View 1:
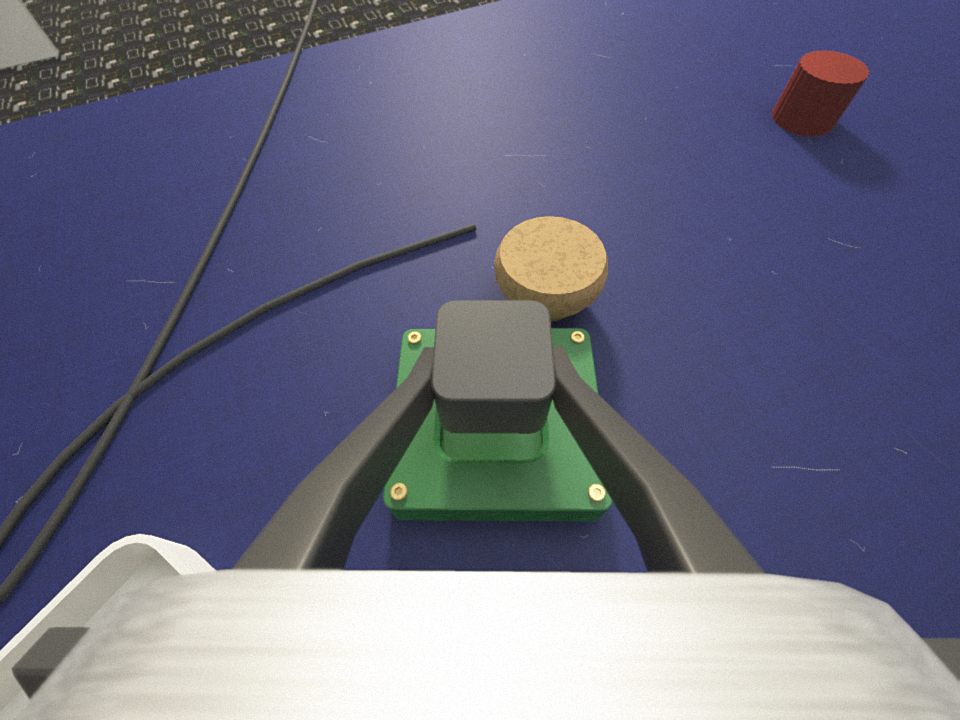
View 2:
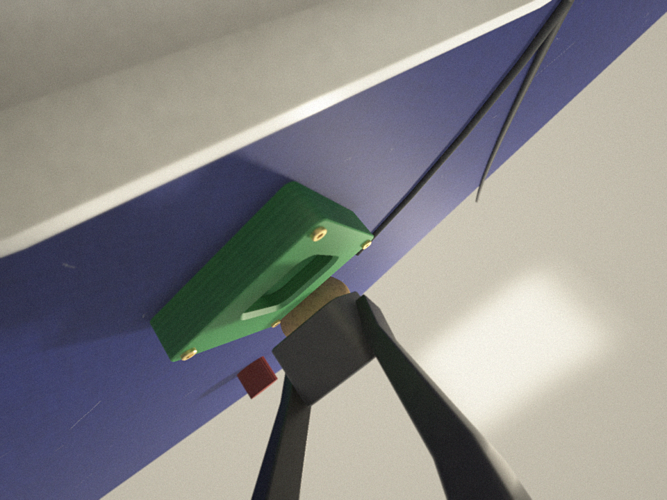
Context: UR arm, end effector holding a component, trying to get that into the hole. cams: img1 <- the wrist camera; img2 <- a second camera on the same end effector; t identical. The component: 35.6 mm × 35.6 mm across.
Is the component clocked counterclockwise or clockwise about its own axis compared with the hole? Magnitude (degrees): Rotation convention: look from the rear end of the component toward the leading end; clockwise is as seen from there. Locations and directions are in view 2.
0.0°
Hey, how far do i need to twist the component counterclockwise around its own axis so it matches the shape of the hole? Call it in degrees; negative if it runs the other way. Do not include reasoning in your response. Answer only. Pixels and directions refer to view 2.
0.0
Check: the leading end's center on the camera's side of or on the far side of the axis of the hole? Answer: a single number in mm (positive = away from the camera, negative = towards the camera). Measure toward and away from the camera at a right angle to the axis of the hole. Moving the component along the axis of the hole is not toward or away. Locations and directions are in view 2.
1.0
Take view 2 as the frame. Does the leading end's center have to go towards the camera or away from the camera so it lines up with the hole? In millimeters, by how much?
1.0 mm towards
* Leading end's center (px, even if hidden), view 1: [492, 385]
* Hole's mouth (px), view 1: [491, 408]
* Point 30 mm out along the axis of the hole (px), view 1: [491, 369]
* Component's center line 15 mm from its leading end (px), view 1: [492, 363]
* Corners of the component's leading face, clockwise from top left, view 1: [445, 343], [539, 343], [546, 432], [439, 432]
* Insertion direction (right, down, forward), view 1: [0.02, 0.53, 0.85]
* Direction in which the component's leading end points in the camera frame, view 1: [0.02, 0.53, 0.85]
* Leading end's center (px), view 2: [316, 318]
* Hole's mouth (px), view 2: [293, 286]
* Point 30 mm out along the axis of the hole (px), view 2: [335, 344]
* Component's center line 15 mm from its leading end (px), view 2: [338, 348]
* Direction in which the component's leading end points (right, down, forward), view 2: [-0.60, -0.76, 0.26]
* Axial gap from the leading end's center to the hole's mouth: 17.2 mm
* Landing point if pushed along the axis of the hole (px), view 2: [293, 286]
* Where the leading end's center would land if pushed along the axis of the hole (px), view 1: [492, 406]
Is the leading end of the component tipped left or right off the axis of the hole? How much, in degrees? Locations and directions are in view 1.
0.4° left
